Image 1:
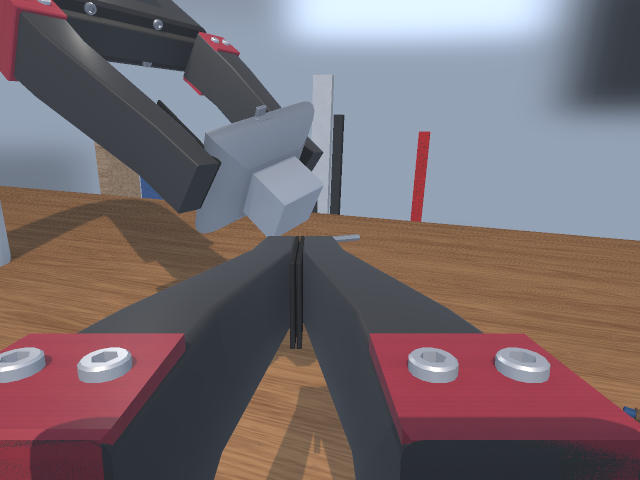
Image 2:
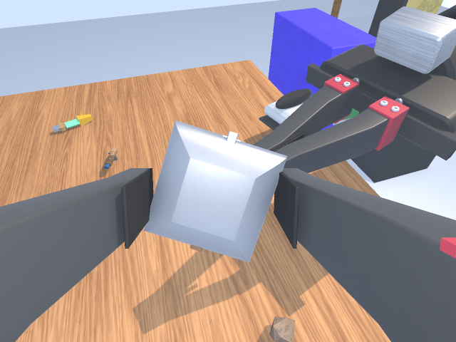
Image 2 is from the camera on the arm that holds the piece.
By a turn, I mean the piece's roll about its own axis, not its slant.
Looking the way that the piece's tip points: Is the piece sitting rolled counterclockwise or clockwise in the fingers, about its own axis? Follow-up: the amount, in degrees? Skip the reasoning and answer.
clockwise, 18°

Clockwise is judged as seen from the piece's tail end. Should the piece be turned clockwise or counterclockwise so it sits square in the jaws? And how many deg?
counterclockwise, 18°

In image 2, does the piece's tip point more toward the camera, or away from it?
away
